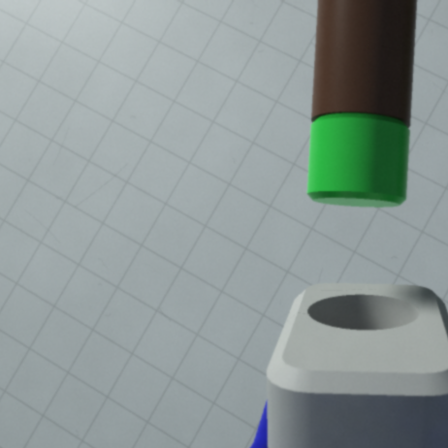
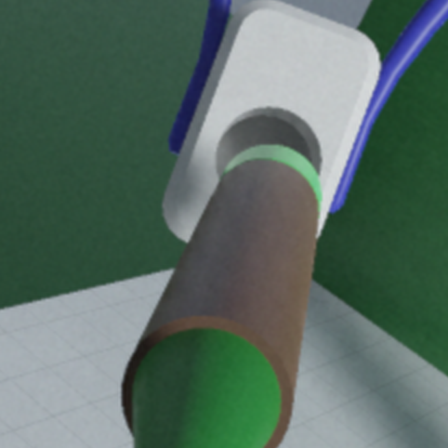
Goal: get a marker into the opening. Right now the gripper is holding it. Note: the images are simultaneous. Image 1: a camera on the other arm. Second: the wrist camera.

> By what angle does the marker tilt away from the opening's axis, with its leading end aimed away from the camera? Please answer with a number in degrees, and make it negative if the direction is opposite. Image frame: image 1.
-14

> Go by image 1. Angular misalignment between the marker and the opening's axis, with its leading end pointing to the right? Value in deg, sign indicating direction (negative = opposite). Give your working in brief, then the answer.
Leading end at [356, 202]
30 mm back along its center line: [366, 25]
If it were straight, that would be at [359, 14]
The difference has a component of 6.7 px to the right
At about 6.12 px/mm, that's 6.7 / 6.12 = 1.1 mm
Its tail end leans asin(1.1 / 30) = 2° that way, so its leading end points to the left
=> -2

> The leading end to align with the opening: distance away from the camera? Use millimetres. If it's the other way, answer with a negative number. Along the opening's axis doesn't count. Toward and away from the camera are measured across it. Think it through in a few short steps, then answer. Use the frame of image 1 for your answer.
Leading end at [356, 202], opening at [363, 310]
Gap along the axis ≈ 17.1 mm
Pushed straight in, it lands at [354, 299]
Its miss has a component of 11.2 px further from the camera
Scale that way ≈ 1.82 px/mm
Offset = 11.2 / 1.82 = 6.2 mm
=> -6.2
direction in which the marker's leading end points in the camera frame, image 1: [-0.05, 1.00, -0.01]
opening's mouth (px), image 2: [268, 159]
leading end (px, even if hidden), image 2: [270, 194]
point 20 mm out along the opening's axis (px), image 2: [275, 155]
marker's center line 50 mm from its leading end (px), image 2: [244, 275]
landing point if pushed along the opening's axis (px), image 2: [264, 196]

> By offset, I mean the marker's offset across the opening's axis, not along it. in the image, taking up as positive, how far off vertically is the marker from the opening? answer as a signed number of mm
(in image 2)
-6.3 mm

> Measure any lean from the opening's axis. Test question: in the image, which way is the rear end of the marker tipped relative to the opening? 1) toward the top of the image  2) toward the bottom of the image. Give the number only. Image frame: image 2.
2

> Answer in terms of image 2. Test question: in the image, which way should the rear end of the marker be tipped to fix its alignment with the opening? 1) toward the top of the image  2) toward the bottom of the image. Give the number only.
1
